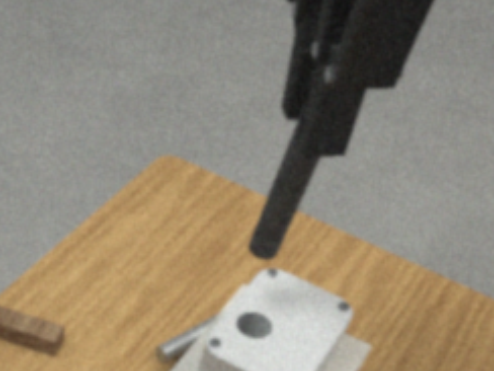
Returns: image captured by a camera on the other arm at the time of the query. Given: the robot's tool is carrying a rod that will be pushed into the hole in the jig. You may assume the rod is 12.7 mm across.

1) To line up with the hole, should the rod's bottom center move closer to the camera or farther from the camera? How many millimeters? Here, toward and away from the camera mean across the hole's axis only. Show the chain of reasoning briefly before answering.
Bottom at (262, 249), hole at (254, 325)
Gap along the axis ≈ 32.1 mm
Pushed straight in, it lands at (247, 303)
Its miss has a component of 18.9 px farther from the camera
Scale that way ≈ 1.59 px/mm
Offset = 18.9 / 1.59 = 11.9 mm
So: Closer, 11.9 mm

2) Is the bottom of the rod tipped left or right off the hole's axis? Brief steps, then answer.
Bottom at (262, 249)
30 mm back along its center line: (286, 192)
If it were straight, that would be at (280, 189)
The difference has a component of 7.2 px right
At about 2.63 px/mm, that's 7.2 / 2.63 = 2.7 mm
Its top leans asin(2.7 / 30) = 5° that way, so its bottom points left
So: Left
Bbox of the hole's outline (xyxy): [236, 311, 272, 338]
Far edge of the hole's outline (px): (257, 312)
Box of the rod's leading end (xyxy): [248, 238, 277, 260]
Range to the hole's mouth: 34.9 cm
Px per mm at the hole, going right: 2.3
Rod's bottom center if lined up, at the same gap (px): (271, 270)
